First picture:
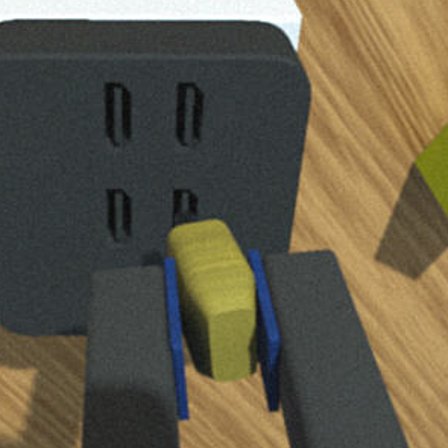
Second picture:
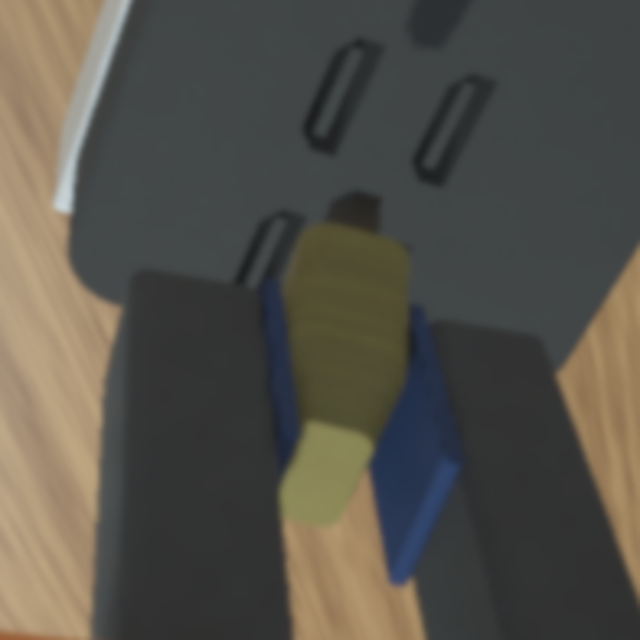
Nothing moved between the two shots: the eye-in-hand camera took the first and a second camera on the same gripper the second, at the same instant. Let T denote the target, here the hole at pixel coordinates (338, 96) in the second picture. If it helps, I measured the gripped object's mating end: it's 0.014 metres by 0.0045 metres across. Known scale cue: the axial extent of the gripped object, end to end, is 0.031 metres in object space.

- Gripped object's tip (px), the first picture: x=189, y=245
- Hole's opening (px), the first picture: x=184, y=218
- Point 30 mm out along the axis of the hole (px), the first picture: x=196, y=317
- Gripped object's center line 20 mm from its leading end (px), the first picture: x=215, y=305
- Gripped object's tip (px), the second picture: x=339, y=241
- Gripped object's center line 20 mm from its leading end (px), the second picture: x=325, y=382
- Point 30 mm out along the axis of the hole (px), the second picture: x=375, y=252
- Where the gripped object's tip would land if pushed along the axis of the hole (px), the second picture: x=320, y=149
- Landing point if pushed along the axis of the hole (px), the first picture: x=182, y=190
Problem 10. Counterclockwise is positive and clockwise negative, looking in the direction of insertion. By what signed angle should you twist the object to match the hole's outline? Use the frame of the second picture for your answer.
-6°
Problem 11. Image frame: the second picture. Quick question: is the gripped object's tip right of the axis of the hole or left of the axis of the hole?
Left
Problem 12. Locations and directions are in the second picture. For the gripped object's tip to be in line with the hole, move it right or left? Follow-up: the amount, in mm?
3.2 mm right
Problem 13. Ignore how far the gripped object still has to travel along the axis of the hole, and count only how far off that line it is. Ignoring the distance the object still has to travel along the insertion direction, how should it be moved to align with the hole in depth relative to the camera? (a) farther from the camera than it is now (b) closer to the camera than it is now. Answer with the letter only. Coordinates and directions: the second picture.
b
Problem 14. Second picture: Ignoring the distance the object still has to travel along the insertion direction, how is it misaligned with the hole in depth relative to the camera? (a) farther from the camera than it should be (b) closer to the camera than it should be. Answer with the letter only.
a
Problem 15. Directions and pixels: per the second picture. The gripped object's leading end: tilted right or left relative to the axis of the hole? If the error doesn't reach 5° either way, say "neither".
Right
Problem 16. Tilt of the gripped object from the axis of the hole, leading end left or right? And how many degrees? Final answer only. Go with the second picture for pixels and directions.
11° right
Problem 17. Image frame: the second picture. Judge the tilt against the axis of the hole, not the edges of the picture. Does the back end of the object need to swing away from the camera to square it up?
No
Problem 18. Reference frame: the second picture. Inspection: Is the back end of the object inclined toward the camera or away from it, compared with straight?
The back end is inclined 3° away from the camera.
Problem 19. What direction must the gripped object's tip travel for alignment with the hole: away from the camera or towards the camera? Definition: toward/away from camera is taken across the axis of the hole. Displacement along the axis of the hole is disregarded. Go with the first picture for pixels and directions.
Away
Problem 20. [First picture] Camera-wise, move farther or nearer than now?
Farther
